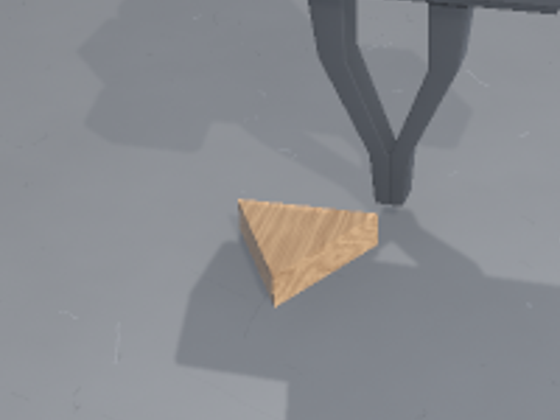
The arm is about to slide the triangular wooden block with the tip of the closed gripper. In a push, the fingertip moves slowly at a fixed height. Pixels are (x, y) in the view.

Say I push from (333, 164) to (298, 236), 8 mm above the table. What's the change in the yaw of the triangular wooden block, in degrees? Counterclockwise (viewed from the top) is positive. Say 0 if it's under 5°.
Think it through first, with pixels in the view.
In the view, it goes mostly down.
The center of mass is at (296, 243).
The push's line passes through the center of mass.
Pushing down, through the center of mass, slides it with almost no turn.
Answer: 0
